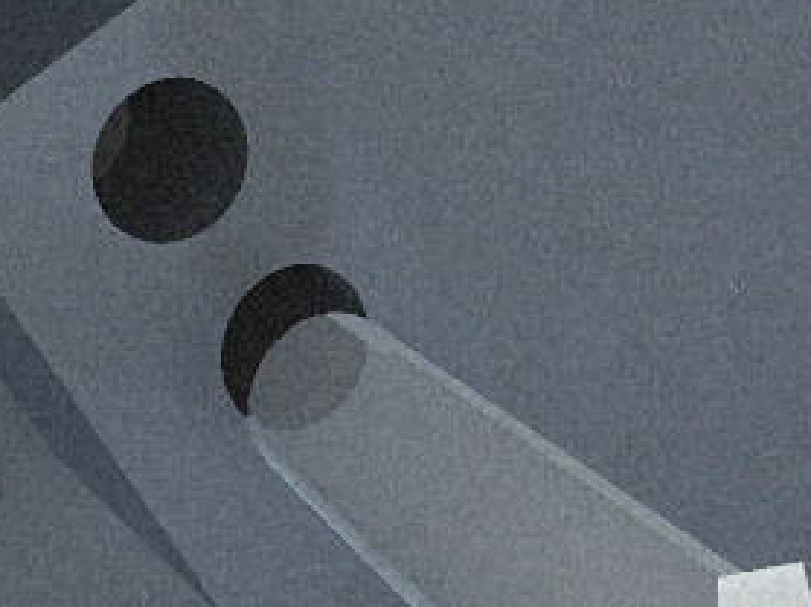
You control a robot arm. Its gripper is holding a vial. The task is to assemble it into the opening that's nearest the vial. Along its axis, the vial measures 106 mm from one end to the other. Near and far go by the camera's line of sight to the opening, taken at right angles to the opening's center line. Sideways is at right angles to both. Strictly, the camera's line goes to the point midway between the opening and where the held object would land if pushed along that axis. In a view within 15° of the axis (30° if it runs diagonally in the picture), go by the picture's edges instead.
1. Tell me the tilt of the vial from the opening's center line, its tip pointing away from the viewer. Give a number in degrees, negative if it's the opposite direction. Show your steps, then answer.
If it were straight, the vial would be seen about 25° from end-on
It's seen about 25° from end-on
Its tail end leans 25 - 25 = 0°
Final answer: 0

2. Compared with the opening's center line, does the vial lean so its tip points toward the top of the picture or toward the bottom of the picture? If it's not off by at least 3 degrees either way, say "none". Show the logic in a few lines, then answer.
Tip at (322, 393)
50 mm back along its center line: (524, 558)
If it were straight, that would be at (546, 519)
The difference has a component of 44.7 px toward the bottom of the picture
At about 13.4 px/mm, that's 44.7 / 13.4 = 3.3 mm
Its tail end leans asin(3.3 / 50) = 4° that way, so its tip points toward the top of the picture
Final answer: Up

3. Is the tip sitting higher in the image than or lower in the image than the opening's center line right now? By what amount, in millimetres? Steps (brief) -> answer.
Tip at (322, 393), opening at (296, 346)
Gap along the axis ≈ 11.7 mm
Pushed straight in, it lands at (284, 371)
Its miss has a component of 27.9 px toward the bottom of the picture
Scale that way ≈ 9.8 px/mm
Offset = 27.9 / 9.8 = 2.8 mm
Final answer: 2.8 mm lower

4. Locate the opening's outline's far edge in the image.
(358, 380)

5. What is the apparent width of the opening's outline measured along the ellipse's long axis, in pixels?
172

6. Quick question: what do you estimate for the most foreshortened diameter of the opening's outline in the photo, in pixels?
142
